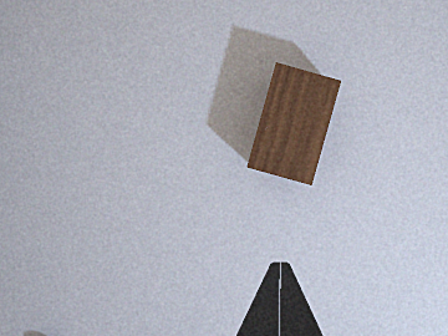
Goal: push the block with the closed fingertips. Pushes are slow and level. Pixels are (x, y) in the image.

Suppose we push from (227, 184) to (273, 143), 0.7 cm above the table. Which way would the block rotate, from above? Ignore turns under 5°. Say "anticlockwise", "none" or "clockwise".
none
